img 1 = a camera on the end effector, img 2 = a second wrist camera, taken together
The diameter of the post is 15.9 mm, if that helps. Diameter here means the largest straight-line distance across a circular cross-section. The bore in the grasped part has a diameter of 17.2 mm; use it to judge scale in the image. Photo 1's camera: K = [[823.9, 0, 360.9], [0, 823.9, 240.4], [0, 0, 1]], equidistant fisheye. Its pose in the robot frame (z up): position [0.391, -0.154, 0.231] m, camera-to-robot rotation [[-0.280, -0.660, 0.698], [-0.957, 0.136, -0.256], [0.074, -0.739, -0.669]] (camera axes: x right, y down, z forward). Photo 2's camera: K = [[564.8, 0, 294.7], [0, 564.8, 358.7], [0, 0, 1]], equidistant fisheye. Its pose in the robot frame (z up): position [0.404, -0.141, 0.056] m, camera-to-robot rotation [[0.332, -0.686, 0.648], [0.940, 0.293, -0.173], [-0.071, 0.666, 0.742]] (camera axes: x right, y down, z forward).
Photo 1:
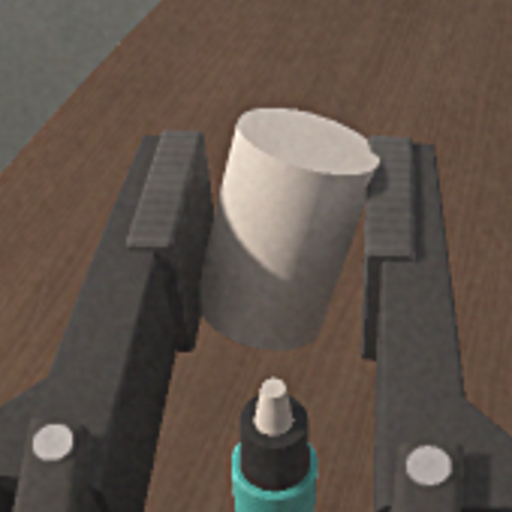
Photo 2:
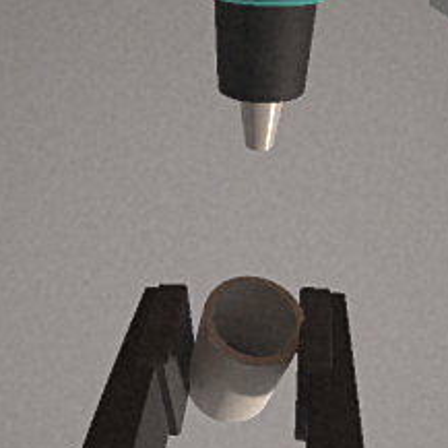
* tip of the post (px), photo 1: (273, 387)
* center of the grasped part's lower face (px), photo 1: (259, 310)
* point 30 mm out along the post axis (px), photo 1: (272, 281)
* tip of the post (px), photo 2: (258, 144)
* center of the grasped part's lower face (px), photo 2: (255, 318)
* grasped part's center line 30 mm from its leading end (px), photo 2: (229, 381)
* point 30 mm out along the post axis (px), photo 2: (254, 275)
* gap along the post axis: 33.0 mm
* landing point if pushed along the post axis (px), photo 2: (260, 171)
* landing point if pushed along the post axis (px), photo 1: (262, 427)

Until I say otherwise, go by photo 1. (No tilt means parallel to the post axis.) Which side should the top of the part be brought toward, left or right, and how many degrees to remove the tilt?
Left, 13.8°

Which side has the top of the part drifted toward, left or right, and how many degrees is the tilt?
Right, 13.8°

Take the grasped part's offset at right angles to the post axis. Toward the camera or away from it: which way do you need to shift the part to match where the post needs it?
Away

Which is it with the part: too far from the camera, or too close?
Too close to the camera, 9.5 mm.

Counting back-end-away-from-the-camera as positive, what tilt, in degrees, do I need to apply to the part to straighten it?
-11.9 degrees

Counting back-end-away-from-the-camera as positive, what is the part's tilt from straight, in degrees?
11.9 degrees

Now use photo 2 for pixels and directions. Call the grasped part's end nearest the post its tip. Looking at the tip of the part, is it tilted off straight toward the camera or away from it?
Toward

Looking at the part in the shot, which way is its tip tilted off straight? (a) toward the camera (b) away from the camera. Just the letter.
a
